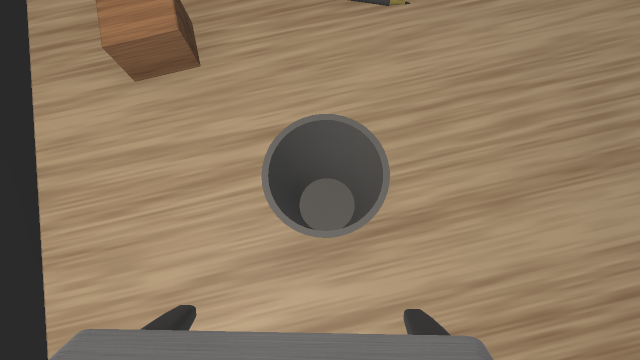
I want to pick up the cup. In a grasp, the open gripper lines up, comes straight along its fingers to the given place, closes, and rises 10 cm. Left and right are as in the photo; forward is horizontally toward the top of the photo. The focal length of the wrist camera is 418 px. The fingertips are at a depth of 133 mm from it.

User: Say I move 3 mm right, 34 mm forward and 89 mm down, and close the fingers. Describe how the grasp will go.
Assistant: It slips out as the fingers close.

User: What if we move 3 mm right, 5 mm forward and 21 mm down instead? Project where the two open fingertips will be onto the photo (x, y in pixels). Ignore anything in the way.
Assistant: (222, 294) and (401, 297)

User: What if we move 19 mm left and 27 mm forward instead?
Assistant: (147, 227) and (343, 229)

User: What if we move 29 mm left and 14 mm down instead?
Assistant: (128, 309) and (314, 312)
